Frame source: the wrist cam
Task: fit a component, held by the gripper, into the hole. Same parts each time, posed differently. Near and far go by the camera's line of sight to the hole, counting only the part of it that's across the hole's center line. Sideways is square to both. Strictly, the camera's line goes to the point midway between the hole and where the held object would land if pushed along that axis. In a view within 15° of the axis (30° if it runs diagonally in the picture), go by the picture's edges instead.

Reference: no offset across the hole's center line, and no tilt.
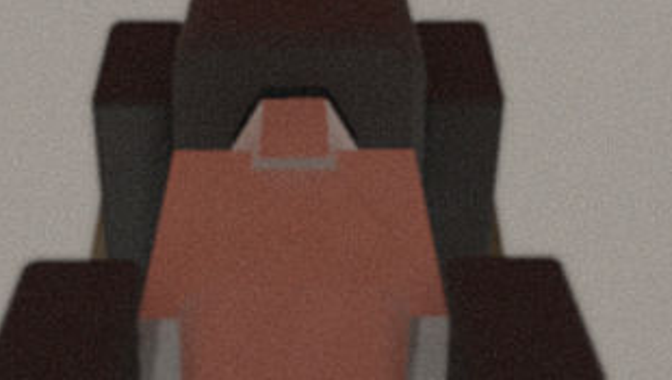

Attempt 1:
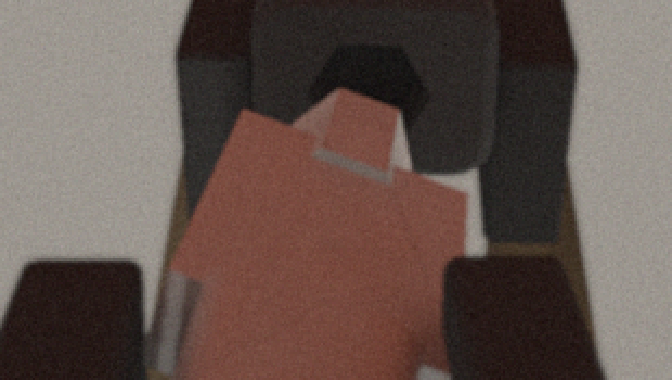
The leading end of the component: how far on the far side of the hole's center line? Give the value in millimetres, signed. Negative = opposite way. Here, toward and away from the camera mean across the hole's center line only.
+2
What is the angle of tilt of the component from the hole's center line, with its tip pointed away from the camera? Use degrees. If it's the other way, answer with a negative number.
-1
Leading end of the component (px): (352,142)
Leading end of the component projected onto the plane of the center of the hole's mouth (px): (355,114)

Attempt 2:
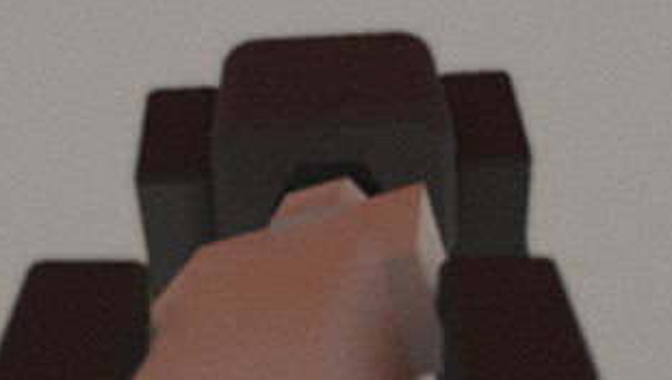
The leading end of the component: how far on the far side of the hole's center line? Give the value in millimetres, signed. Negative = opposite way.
0
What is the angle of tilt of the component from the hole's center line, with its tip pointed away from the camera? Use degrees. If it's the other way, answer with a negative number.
+22
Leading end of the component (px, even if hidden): (333,237)
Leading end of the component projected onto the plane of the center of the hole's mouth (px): (331,206)

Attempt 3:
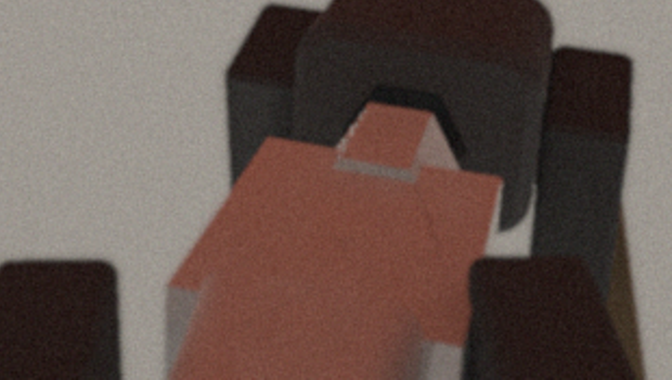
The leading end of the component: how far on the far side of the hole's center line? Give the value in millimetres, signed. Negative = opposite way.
0
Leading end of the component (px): (398,155)
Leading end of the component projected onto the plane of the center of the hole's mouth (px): (405,138)

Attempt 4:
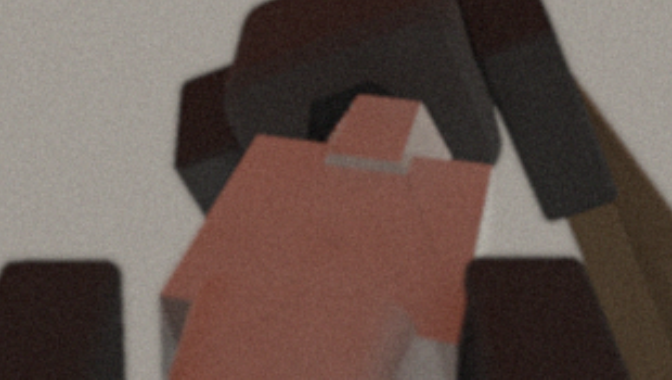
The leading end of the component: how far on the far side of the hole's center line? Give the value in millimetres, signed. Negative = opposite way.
-1
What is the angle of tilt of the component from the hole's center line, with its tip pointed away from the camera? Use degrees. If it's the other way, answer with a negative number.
+1
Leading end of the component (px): (389,145)
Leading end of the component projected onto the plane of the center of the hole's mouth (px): (388,128)

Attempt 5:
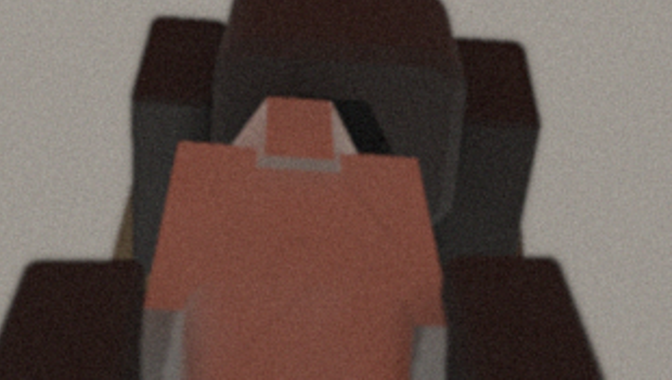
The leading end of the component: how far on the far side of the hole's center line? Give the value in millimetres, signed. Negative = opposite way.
-1
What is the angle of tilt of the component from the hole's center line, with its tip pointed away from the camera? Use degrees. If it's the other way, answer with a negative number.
+1
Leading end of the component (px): (294,146)
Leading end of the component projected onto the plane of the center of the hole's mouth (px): (295,136)

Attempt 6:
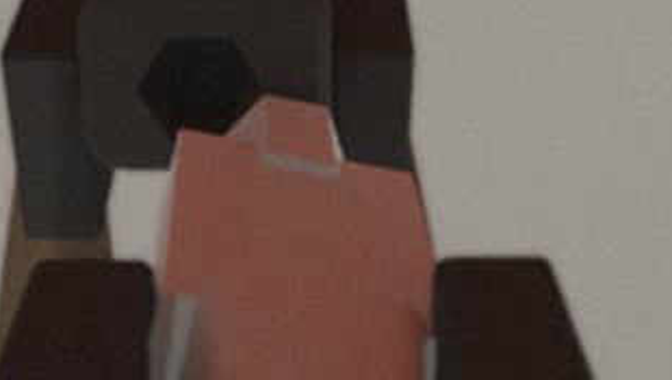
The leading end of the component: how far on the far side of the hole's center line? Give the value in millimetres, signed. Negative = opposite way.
+3
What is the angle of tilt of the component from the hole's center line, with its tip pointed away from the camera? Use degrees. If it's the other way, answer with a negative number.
0
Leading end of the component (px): (283,147)
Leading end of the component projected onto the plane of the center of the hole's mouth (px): (283,132)

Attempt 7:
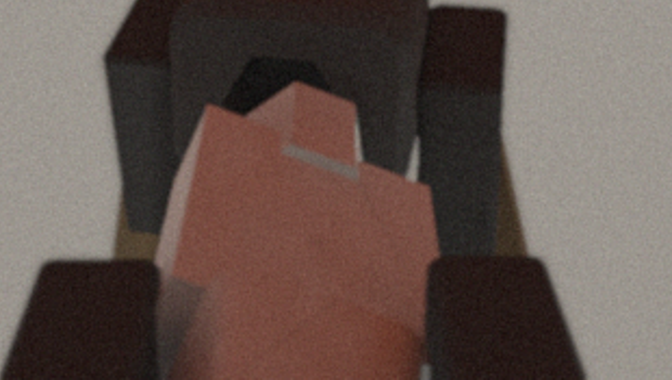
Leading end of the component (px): (304,135)
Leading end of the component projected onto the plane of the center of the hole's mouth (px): (311,117)
